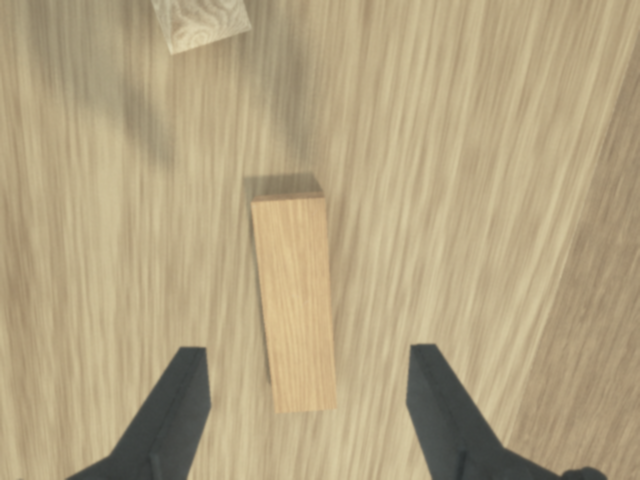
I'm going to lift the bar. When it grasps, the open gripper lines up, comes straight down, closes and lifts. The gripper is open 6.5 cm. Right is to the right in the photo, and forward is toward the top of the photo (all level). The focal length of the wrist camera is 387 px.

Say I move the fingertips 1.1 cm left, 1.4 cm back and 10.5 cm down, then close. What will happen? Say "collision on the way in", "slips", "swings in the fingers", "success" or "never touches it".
success

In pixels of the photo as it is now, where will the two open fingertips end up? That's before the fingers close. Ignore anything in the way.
(235, 286) and (344, 285)

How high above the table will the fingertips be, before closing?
0.9 cm
